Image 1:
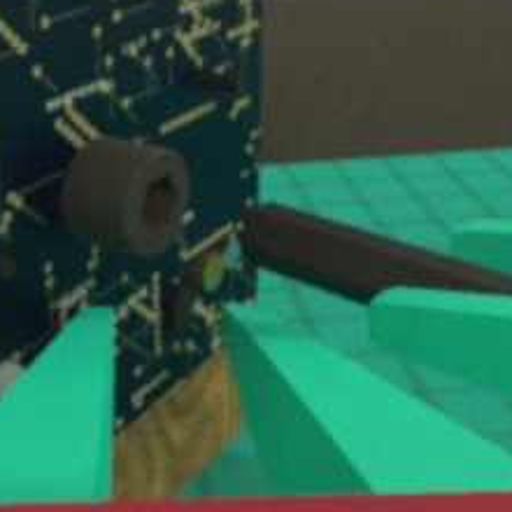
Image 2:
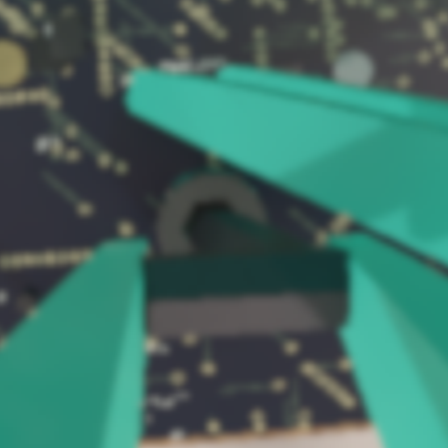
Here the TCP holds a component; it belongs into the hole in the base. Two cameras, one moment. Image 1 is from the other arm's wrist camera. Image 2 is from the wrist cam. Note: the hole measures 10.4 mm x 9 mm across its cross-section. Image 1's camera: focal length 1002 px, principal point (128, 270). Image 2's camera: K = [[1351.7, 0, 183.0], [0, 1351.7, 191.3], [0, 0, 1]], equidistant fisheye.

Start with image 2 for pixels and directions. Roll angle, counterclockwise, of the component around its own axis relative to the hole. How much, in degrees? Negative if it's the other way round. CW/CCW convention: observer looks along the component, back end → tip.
-3
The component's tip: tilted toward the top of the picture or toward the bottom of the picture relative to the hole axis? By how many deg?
0 degrees
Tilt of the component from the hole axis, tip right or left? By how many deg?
9 degrees left
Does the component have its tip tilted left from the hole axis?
yes
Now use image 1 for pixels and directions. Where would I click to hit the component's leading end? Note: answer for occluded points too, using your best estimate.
(255, 231)
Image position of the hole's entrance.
(159, 204)
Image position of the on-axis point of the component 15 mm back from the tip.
(339, 259)
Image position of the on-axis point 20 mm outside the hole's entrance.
(269, 232)
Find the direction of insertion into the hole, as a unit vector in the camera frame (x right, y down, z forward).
[-0.80, -0.24, 0.55]
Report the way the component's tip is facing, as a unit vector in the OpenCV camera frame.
[-0.70, -0.29, 0.66]
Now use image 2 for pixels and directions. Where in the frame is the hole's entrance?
(212, 227)
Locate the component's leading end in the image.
(219, 239)
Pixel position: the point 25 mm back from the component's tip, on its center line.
(254, 260)
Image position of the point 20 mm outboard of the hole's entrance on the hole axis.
(215, 241)
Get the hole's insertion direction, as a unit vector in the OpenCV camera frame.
[0.00, -0.07, 1.00]
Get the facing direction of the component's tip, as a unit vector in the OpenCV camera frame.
[-0.15, -0.07, 0.99]
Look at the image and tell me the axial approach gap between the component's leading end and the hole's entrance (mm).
18.1
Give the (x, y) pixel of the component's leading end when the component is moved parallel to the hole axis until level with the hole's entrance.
(217, 227)
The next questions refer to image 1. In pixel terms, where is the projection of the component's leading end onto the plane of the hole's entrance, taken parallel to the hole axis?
(156, 206)
